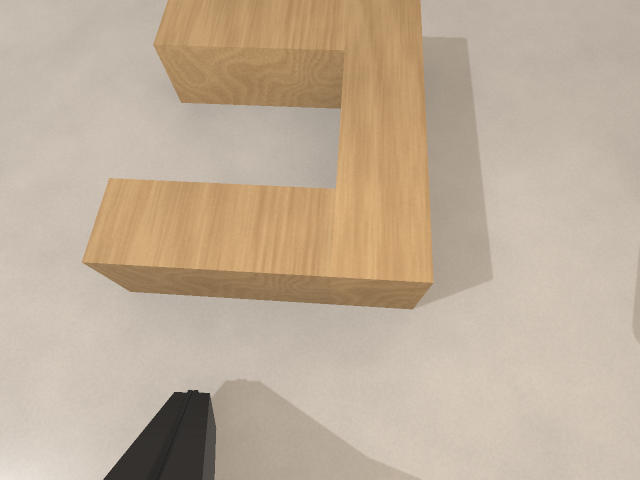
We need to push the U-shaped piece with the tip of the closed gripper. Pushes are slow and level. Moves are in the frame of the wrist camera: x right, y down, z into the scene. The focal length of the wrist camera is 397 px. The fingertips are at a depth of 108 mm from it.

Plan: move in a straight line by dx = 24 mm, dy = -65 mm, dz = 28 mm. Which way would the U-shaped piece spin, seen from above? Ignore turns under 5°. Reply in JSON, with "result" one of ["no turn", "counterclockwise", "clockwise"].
{"result": "no turn"}
